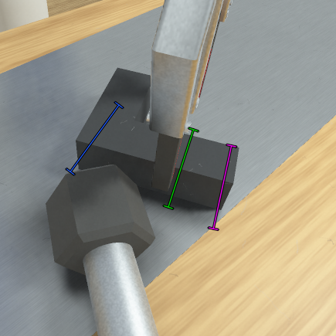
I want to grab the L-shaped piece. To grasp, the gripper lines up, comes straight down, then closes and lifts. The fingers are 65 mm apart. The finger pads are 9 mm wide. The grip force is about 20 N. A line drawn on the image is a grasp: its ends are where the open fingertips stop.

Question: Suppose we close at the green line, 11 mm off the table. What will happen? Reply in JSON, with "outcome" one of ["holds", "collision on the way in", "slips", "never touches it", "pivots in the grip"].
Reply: {"outcome": "holds"}
